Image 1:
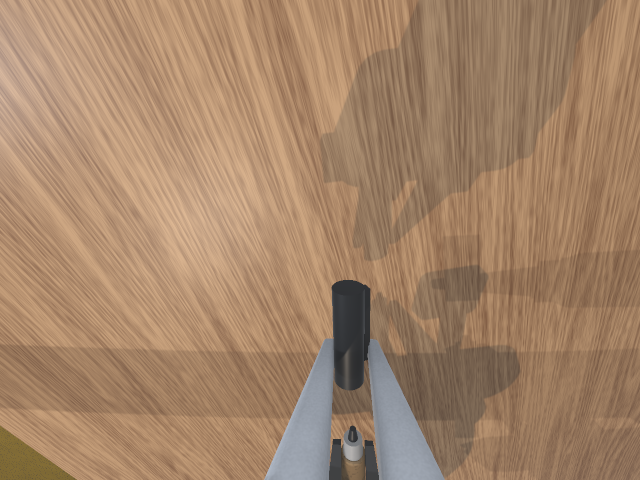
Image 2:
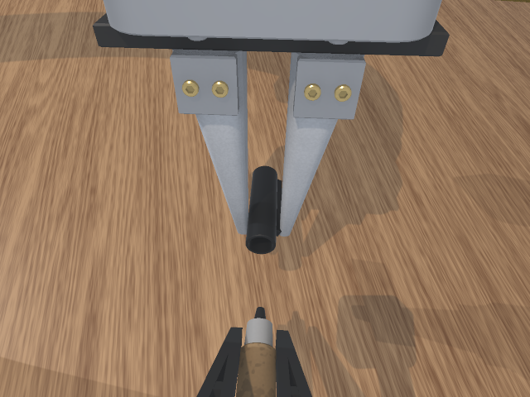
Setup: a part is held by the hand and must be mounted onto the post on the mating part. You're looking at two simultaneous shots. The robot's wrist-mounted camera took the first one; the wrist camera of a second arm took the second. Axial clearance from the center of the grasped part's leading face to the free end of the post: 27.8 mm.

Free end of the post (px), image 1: (352, 428)
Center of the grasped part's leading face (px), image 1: (349, 379)
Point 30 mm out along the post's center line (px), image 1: (352, 375)
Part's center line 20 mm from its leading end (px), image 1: (348, 339)
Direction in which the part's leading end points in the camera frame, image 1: [0.05, 0.94, 0.33]
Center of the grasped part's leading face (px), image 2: (260, 245)
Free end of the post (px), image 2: (260, 308)
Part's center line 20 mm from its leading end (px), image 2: (262, 209)
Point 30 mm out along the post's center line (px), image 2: (264, 241)
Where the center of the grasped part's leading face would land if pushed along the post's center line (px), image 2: (256, 308)
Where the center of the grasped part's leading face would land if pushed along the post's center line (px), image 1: (349, 428)
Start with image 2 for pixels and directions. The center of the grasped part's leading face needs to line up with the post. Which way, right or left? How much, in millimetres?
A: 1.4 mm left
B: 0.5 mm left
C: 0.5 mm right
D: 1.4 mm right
D
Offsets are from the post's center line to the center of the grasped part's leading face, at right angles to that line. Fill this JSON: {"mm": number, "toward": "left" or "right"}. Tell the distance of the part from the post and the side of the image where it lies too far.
{"mm": 1.4, "toward": "left"}
